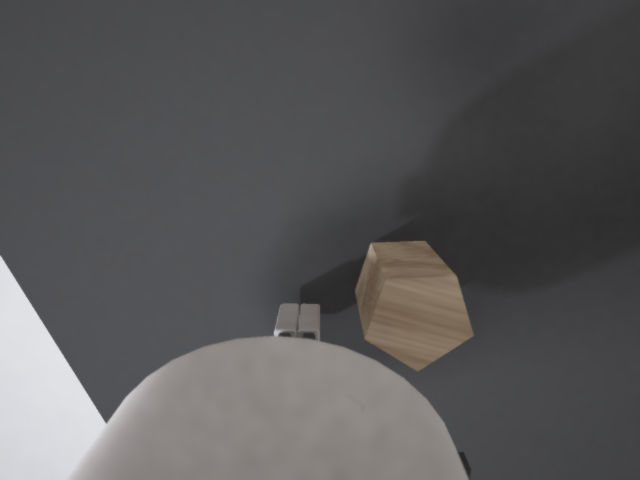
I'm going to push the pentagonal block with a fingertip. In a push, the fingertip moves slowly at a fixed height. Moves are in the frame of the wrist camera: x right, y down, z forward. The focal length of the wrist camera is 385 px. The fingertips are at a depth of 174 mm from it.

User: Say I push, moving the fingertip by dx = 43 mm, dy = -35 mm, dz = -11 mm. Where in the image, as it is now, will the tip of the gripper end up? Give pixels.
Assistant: (400, 240)

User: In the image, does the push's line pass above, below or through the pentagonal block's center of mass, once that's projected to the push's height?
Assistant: Above it

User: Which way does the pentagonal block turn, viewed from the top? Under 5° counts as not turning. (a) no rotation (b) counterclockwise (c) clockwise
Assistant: c

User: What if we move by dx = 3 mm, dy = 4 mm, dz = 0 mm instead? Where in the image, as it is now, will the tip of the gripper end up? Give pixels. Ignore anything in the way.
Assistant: (307, 326)

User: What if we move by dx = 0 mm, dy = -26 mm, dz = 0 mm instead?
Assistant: (300, 259)
